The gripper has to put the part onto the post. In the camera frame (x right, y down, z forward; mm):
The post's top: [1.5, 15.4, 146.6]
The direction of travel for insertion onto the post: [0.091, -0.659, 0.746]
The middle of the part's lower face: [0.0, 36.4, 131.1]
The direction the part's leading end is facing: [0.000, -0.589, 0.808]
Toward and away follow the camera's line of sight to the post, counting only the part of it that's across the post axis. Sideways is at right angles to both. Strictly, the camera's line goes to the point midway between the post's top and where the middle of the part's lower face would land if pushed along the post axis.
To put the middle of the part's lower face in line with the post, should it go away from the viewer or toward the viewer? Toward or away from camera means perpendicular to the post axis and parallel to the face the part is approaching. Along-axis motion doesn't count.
Toward

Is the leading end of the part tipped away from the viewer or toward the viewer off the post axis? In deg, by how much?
Away, 6°

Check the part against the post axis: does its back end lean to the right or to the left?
Right

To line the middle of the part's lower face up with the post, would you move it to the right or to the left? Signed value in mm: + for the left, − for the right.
1.2
